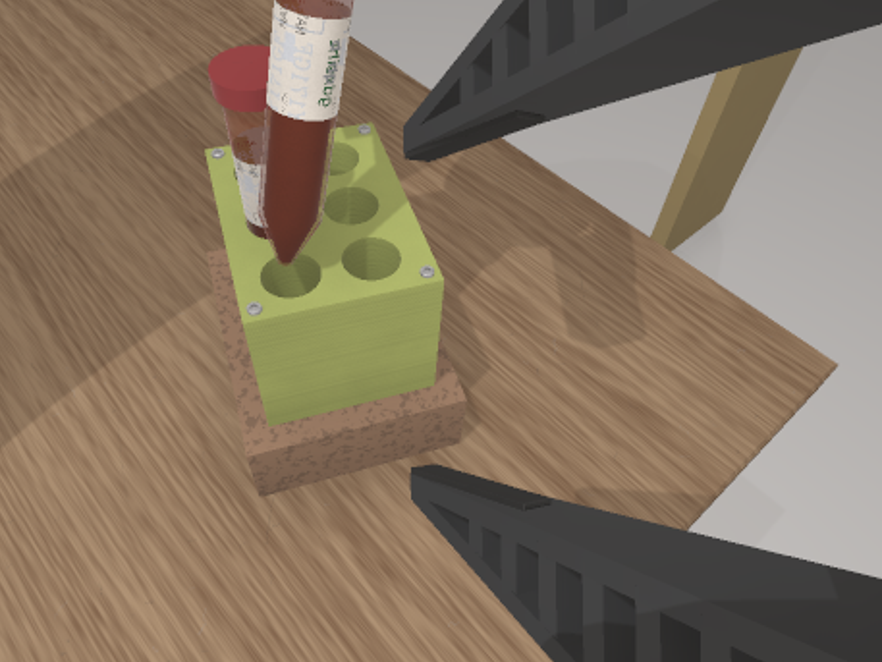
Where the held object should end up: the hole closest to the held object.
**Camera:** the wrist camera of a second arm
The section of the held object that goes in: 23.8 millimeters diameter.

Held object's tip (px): (284, 261)
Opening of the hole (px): (290, 275)
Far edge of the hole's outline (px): (287, 253)
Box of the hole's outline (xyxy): [260, 253, 321, 298]
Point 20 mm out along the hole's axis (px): (285, 239)
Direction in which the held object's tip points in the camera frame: [-0.21, 0.76, 0.62]
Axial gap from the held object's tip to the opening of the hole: 7.9 mm
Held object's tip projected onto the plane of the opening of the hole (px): (287, 275)
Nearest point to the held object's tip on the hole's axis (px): (288, 261)
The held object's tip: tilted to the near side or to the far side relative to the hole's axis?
Near side
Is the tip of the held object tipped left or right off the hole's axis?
Left
